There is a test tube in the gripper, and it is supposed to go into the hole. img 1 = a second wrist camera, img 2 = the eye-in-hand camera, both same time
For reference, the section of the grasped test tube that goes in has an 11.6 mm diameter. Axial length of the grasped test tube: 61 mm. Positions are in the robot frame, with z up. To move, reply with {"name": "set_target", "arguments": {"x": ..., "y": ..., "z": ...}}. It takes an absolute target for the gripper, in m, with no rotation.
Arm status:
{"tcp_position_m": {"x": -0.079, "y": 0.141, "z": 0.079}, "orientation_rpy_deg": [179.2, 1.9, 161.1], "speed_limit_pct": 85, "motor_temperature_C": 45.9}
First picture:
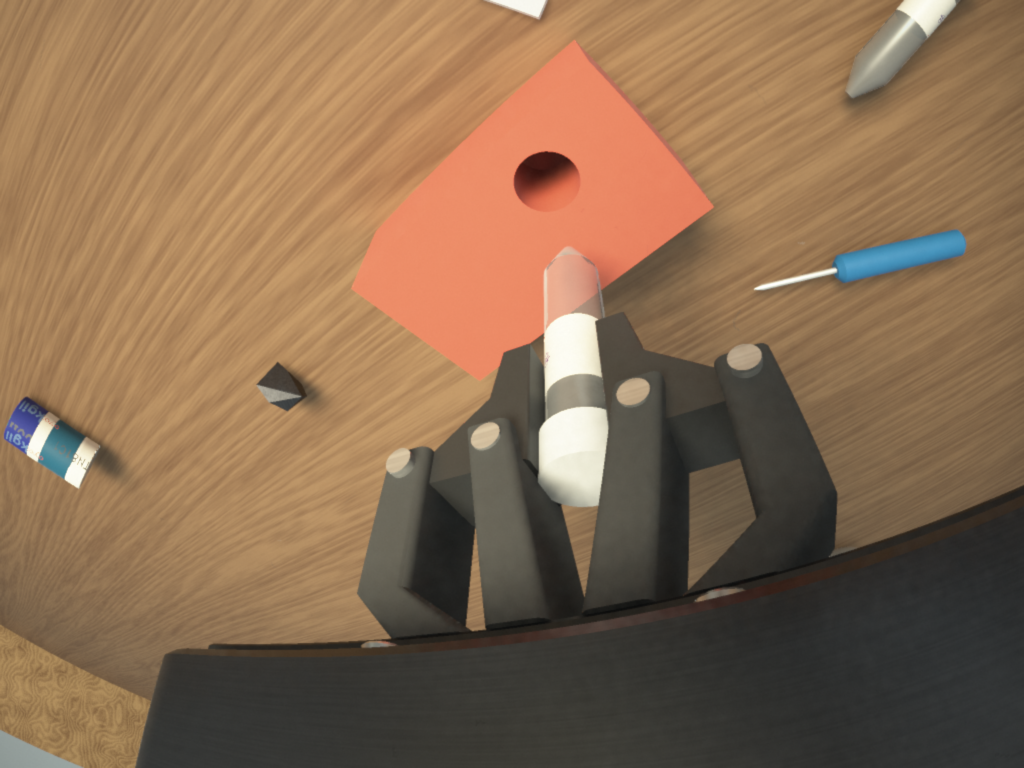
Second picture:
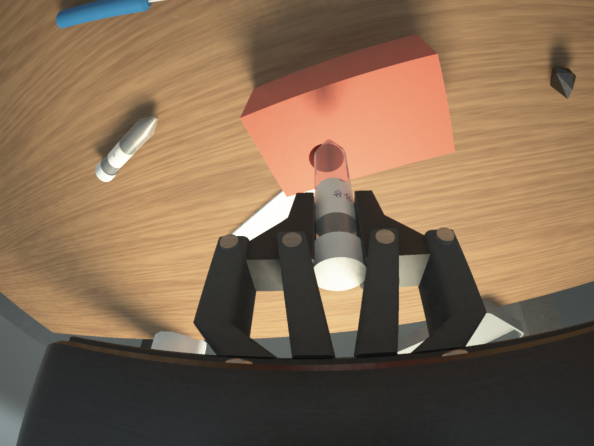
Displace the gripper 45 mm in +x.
{"name": "set_target", "arguments": {"x": -0.034, "y": 0.141, "z": 0.079}}
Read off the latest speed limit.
85%
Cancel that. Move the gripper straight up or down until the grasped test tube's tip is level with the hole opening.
{"name": "set_target", "arguments": {"x": -0.079, "y": 0.141, "z": 0.070}}
